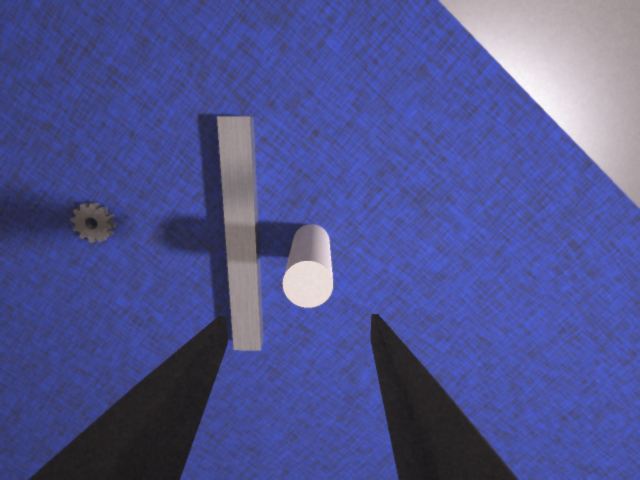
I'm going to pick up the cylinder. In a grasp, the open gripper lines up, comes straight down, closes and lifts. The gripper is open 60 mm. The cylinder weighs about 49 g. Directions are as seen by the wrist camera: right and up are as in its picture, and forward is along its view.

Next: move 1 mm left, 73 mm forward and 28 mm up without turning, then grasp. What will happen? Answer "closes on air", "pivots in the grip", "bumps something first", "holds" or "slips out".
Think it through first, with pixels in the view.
Open fingertips: [256, 255] and [353, 253]
Their height above the table: 62 mm
Way in: clear.
The fingers overlap it by 24 mm from their tips.
Width at the pads: 27 mm
Once gripped, the pads press on it head-on.
Weight: about 49 g
Center of mass: [309, 259], 10 mm horizontally from the middle of where it's gripped
The pads can hold that.
Answer: holds
